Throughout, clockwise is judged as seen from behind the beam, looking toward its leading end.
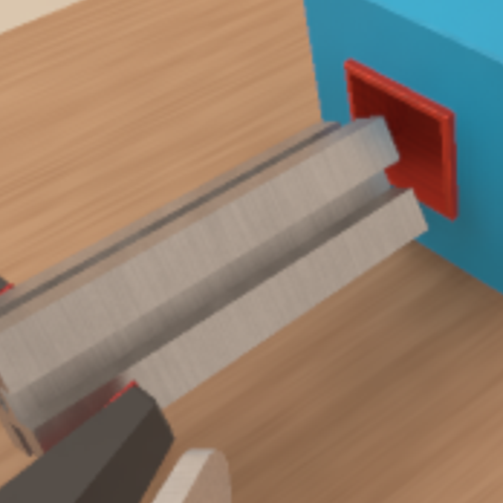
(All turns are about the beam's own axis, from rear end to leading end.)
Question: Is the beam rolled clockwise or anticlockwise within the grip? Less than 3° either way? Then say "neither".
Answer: anticlockwise
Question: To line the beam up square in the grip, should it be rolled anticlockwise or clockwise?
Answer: clockwise
